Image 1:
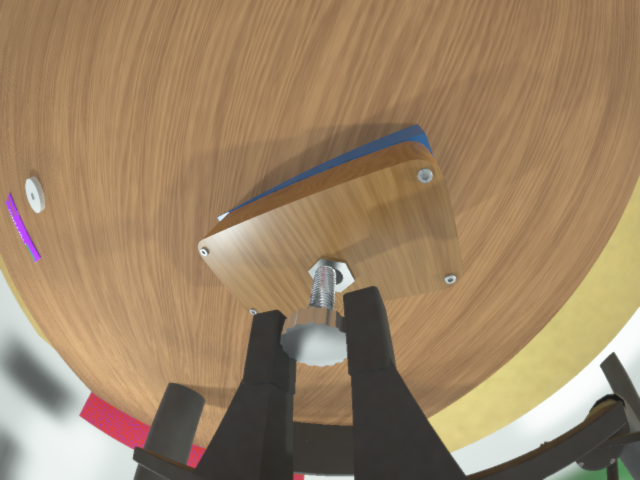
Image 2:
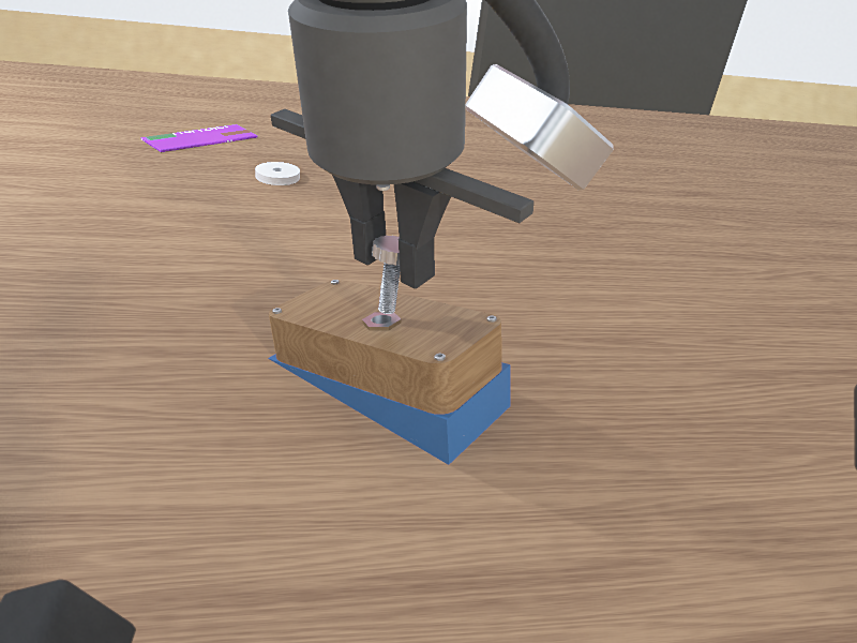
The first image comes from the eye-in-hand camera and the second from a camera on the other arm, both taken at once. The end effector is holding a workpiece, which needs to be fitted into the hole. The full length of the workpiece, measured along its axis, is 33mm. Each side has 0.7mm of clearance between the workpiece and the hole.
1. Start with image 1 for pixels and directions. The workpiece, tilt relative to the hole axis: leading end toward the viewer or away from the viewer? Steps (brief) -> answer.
Leading end at [325, 274]
30 mm back along its center line: [317, 337]
If it were straight, that would be at [301, 344]
The difference has a component of 8.7 px toward the viewer
At about 1.71 px/mm, that's 8.7 / 1.71 = 5.1 mm
Its tail end leans asin(5.1 / 30) = 10° that way, so its leading end points away from the viewer
Answer: Away
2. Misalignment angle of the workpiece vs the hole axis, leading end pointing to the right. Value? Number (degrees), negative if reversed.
-7
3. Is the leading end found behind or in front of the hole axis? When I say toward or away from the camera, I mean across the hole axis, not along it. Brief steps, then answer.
Image 1: leading end at [325, 274], hole at [331, 276]
Image 2: leading end at [386, 310], hole at [381, 319]
Let g be the gap along the axis, d the offset away from image 1's camera, and s the offset to the right in image 1
s ≈ -2.3 mm
In image 1 it looks -0.2 mm out along the axis: 0.71 g + 0.7 d + 0.01 s = -0.2
In image 2 it looks 2.8 mm across the axis (right is positive): -0.98 d + 0.18 s = 2.8
Solving: g = 3.0 mm, d = -3.3 mm
Answer: In front
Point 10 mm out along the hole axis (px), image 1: [325, 295]
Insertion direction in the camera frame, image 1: [0.24, -0.57, 0.78]
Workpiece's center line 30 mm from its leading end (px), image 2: [394, 250]
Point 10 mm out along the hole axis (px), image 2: [379, 299]
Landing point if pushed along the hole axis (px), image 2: [387, 316]
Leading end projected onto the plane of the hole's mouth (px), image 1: [327, 268]
